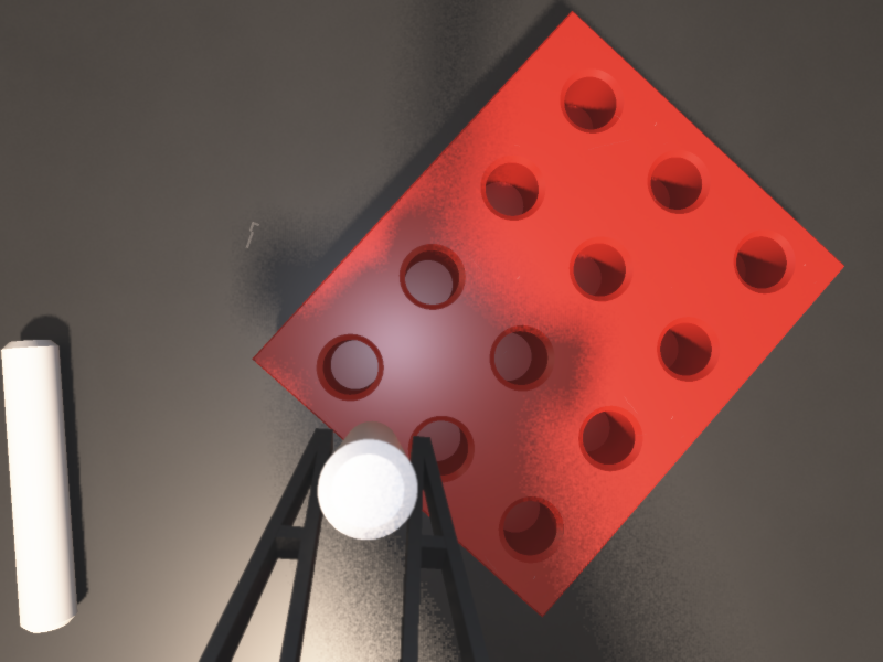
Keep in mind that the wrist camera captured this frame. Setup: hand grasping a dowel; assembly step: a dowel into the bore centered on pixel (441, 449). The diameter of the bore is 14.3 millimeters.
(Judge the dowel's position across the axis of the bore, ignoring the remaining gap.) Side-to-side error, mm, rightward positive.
-18.0 mm
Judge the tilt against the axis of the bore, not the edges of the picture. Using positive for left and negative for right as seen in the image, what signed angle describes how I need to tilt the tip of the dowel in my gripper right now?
-2°
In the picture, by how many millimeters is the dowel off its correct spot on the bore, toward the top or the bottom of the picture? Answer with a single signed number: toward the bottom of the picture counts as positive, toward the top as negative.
-0.7 mm
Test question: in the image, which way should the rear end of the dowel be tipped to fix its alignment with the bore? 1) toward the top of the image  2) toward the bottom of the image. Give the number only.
2
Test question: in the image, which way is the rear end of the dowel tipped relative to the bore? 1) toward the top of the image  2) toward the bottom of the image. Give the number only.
1
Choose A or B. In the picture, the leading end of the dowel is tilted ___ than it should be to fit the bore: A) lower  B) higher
A
